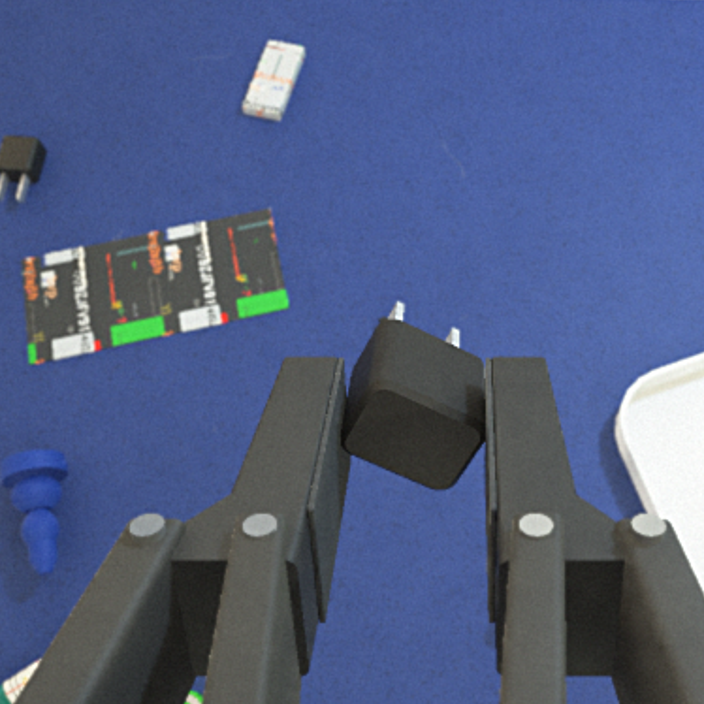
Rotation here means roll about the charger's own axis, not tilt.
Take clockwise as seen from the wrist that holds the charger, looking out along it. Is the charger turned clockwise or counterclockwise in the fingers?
Clockwise

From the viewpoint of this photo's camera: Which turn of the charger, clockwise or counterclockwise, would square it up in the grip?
Counterclockwise

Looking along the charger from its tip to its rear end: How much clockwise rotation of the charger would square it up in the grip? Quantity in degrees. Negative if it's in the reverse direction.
+29

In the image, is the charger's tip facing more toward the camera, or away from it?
Away
